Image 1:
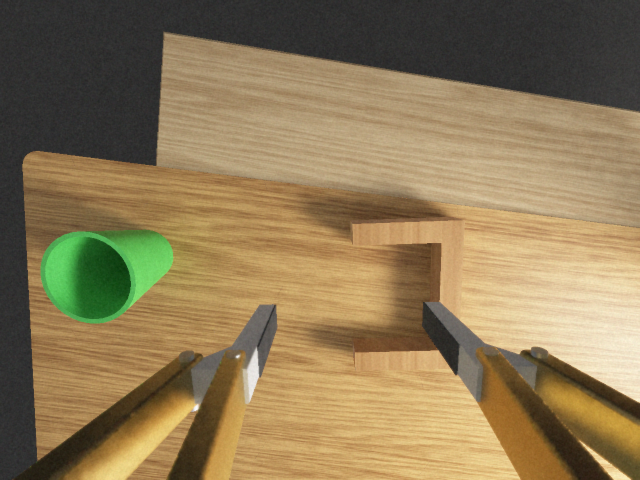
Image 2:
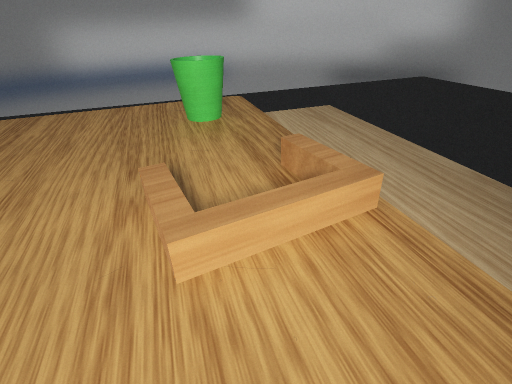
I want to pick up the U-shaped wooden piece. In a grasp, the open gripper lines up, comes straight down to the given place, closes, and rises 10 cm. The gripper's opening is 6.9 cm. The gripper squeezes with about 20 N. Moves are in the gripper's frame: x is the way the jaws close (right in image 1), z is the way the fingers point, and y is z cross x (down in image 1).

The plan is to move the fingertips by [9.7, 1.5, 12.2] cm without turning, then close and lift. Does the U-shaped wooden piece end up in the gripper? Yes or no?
Yes

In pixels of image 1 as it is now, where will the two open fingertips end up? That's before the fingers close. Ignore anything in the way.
[410, 270] and [491, 269]

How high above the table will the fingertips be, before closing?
2.3 cm

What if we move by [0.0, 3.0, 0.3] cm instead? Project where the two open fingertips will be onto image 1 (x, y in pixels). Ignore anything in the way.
[280, 368] and [418, 366]

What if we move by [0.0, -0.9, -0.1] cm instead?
[275, 298] and [423, 296]

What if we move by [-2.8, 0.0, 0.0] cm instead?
[219, 316] and [363, 314]

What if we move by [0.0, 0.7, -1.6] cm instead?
[271, 346] and [433, 345]
